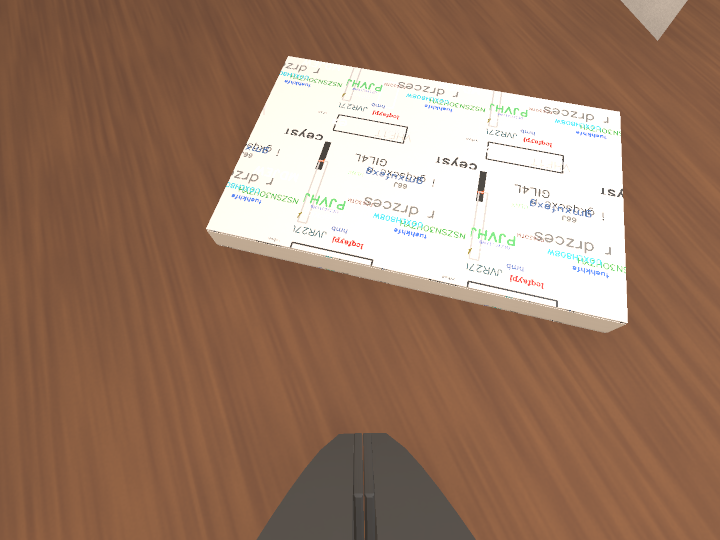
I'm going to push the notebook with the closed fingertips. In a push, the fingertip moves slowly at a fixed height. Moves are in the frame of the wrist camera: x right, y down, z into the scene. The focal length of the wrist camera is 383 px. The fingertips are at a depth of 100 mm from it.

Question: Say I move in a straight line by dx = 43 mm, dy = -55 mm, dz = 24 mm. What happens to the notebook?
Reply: It slides, and turns counterclockwise by about 15° (seen from above).

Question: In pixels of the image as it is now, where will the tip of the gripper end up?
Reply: (493, 255)

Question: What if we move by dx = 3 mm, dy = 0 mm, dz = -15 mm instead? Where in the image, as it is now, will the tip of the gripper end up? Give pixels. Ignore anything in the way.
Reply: (376, 494)

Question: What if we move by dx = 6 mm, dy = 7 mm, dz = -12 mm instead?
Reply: (391, 517)
